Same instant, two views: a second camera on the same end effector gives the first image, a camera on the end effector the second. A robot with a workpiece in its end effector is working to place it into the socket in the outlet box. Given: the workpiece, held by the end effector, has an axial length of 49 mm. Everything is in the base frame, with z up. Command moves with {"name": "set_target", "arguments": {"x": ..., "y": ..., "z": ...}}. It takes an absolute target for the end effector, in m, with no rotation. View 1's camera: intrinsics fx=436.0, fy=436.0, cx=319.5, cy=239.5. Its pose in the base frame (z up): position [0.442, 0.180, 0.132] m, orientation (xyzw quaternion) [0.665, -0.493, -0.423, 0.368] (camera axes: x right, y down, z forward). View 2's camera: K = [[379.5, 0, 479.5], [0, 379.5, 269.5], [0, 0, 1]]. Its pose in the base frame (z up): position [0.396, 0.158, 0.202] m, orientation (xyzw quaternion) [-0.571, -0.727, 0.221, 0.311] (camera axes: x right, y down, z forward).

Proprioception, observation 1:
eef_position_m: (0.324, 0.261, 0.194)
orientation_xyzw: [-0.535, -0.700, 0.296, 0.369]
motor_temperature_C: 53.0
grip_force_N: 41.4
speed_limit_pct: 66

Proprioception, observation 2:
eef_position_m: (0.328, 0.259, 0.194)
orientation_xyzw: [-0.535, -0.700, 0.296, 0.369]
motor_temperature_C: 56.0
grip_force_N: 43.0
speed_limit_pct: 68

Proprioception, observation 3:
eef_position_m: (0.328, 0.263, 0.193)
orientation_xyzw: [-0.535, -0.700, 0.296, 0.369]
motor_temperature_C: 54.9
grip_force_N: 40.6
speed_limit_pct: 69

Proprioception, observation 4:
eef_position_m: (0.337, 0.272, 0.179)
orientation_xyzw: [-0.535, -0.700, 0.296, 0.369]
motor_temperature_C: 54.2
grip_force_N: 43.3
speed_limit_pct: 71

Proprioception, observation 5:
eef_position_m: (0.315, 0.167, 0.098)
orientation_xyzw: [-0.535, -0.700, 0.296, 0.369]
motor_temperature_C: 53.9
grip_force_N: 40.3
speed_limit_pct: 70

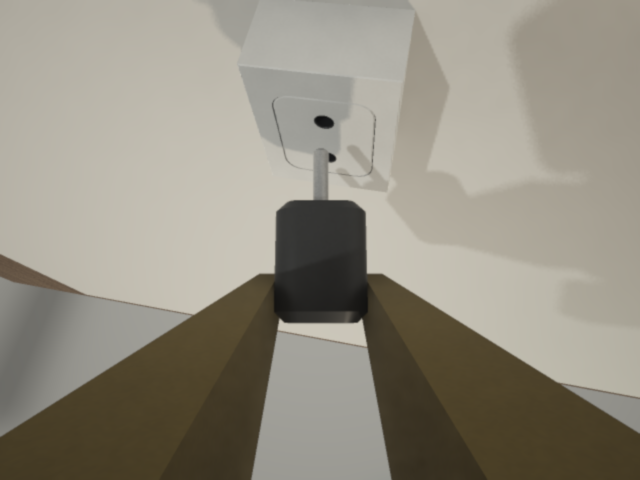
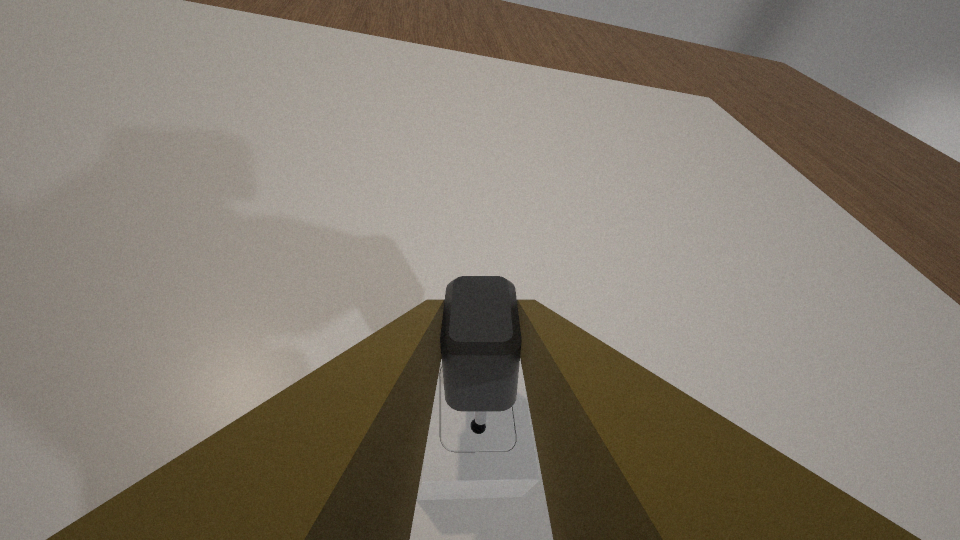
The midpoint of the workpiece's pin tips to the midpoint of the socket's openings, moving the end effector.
{"name": "set_target", "arguments": {"x": 0.312, "y": 0.167, "z": 0.088}}
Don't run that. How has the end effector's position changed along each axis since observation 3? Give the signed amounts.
(-0.013, -0.096, -0.095)
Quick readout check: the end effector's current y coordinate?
0.167
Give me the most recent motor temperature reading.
53.9 C
